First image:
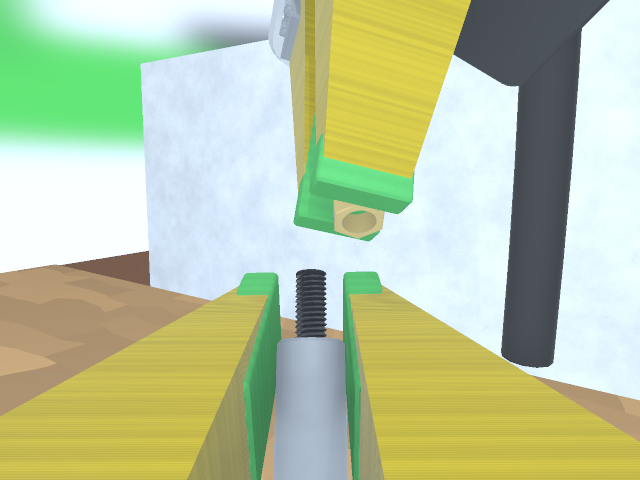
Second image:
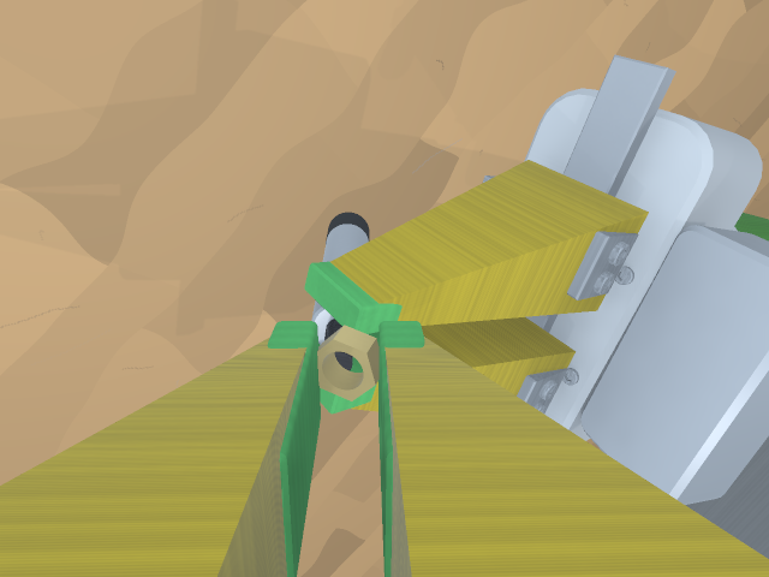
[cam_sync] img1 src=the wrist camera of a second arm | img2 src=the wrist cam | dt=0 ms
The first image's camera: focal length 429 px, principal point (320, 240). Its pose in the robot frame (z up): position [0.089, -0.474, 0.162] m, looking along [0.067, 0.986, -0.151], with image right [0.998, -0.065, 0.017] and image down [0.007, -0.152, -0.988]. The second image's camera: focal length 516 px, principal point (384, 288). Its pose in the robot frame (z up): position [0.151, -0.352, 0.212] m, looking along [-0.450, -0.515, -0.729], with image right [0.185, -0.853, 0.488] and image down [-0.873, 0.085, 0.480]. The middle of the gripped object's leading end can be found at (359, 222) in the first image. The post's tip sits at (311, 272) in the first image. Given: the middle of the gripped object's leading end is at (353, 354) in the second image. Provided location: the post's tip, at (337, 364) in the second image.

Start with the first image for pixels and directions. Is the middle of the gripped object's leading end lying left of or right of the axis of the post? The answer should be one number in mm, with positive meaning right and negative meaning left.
10
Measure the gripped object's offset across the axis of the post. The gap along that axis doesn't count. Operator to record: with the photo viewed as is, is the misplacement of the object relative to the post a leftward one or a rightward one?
Rightward
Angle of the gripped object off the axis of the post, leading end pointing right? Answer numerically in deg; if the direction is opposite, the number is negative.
2
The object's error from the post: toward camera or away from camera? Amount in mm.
Toward camera, 1 mm.
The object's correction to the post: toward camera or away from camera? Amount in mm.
Away from camera, 1 mm.
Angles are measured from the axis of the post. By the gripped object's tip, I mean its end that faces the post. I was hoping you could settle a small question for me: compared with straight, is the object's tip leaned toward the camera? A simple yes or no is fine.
Yes
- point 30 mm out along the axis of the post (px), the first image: (311, 137)
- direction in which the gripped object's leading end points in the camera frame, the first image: [0.03, 0.78, -0.62]
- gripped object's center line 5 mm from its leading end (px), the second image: (342, 370)
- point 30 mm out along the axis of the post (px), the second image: (325, 494)
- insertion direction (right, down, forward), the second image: [-0.03, -0.45, 0.89]
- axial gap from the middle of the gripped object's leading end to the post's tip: 10 mm
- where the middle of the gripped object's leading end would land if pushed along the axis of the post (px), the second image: (355, 323)
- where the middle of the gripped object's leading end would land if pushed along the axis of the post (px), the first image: (361, 270)
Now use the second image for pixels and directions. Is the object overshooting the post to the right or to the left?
right
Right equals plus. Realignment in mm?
-3 mm
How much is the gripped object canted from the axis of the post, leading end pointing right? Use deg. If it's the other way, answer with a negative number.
19
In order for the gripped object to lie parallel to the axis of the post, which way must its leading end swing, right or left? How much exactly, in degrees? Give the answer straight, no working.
19° left
